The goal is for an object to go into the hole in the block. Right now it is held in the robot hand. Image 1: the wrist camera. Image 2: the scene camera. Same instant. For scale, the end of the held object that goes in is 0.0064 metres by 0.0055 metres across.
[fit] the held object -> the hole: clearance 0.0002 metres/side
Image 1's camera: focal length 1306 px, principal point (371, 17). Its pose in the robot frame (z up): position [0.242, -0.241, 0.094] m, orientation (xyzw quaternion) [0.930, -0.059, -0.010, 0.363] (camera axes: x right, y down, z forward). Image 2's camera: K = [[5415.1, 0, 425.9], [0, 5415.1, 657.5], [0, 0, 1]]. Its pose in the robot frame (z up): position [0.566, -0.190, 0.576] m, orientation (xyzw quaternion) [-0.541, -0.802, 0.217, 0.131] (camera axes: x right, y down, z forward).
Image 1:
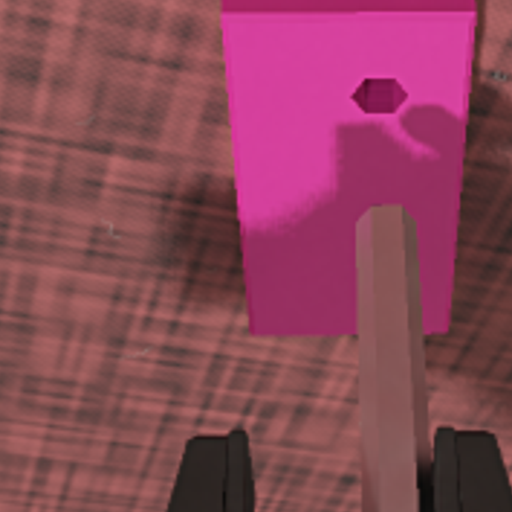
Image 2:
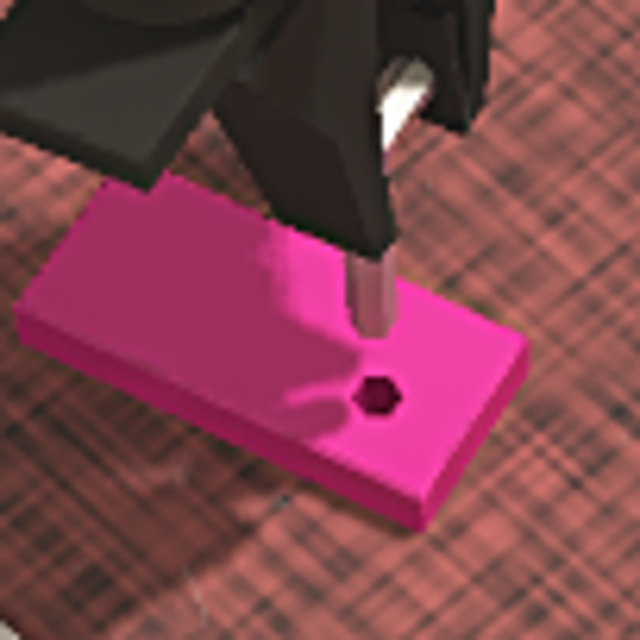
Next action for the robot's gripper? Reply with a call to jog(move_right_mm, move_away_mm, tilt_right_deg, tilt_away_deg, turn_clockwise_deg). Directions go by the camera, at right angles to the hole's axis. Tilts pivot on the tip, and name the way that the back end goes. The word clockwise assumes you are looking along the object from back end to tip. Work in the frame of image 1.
jog(-0.1, 0.1, 0, 0, 0)
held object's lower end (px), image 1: (385, 219)
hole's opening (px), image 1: (379, 96)
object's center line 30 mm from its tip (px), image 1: (397, 489)
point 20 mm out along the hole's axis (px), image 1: (385, 235)
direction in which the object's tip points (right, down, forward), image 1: [-0.03, -0.68, 0.74]
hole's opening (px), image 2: (377, 397)
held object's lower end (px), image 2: (373, 321)
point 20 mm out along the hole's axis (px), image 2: (372, 311)
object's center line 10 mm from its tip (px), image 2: (370, 276)
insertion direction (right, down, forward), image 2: [0.03, 0.49, 0.87]
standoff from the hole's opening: 18.1 mm
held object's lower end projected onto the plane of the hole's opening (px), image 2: (377, 397)
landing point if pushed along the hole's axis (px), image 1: (380, 95)
